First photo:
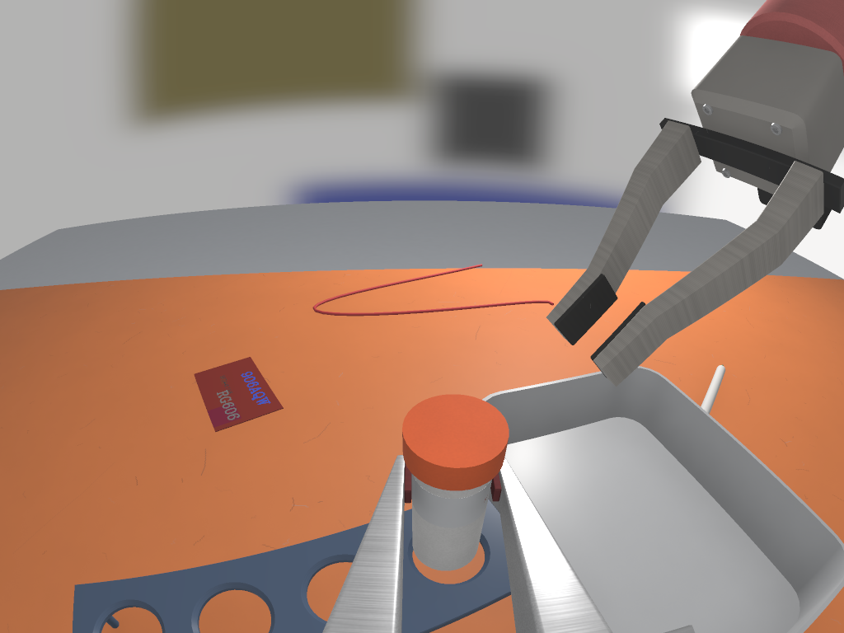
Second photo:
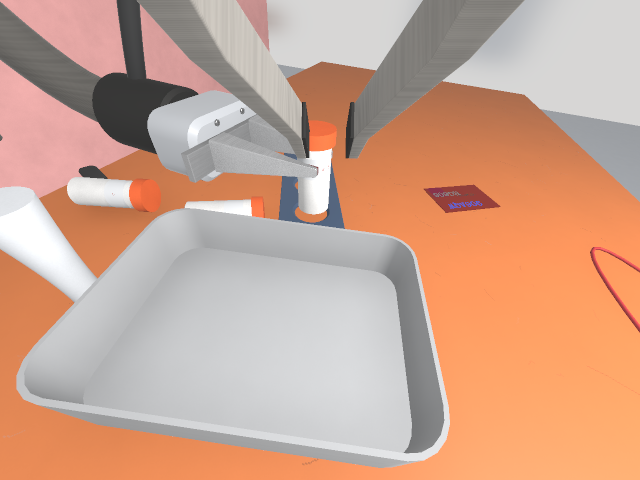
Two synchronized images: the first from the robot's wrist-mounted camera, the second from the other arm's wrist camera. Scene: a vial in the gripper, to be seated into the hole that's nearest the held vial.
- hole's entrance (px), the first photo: (449,551)
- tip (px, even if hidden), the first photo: (445,544)
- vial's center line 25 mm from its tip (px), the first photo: (448,511)
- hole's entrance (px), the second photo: (311,210)
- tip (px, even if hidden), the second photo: (313,206)
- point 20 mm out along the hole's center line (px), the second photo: (312,192)
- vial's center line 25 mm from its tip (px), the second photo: (313,182)
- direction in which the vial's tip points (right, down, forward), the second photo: [-0.04, 0.71, 0.70]
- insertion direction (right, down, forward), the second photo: [-0.08, 0.70, 0.71]
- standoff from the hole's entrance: 4.1 mm
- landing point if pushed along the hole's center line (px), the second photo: (313,209)
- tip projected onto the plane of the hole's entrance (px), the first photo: (444,549)
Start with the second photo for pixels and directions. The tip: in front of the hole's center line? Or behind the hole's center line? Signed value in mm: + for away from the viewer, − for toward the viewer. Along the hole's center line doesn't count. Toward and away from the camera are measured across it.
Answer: 1.2
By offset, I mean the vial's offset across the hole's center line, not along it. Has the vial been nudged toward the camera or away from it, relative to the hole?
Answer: Away from it
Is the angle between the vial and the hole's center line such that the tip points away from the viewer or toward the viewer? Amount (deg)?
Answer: 1° toward
